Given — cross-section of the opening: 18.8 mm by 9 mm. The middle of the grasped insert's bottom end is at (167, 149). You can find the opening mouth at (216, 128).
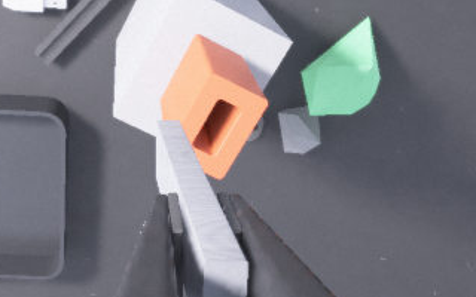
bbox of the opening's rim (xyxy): [191, 98, 242, 157]
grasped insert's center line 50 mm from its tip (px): (188, 207)
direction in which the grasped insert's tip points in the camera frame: [-0.06, -0.33, 0.94]
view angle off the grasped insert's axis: 16°
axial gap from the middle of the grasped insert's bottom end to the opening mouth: 36.1 mm
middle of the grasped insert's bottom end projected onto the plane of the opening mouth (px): (161, 107)
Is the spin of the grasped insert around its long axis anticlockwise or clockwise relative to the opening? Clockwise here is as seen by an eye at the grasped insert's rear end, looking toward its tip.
anticlockwise
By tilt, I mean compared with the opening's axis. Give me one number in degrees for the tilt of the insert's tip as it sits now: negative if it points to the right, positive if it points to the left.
+4°
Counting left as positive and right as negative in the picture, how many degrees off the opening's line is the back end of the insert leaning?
-4°
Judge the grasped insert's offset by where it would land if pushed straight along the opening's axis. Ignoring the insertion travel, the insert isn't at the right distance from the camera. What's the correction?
Move it farther from the camera.
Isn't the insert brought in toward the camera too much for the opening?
Yes
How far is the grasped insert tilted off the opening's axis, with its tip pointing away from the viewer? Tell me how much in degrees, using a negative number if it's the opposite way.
7
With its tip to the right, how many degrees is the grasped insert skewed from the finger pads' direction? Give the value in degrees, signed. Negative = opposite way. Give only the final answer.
-3
